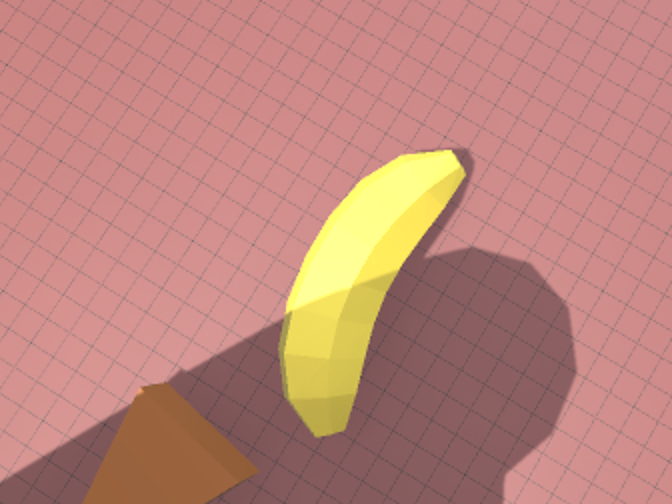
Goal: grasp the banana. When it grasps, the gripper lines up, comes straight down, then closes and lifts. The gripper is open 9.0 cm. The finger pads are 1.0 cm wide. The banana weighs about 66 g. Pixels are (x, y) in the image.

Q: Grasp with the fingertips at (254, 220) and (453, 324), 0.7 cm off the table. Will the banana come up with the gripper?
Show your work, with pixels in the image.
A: Way in: clear.
The fingers overlap it by 2.3 cm from their tips.
Width at the pads: 3.4 cm
Once gripped, the pads press on it head-on.
Weight: about 66 g
Center of mass: (355, 278), 0.4 cm horizontally from the middle of where it's gripped
The pads can hold that.
Answer: Yes.
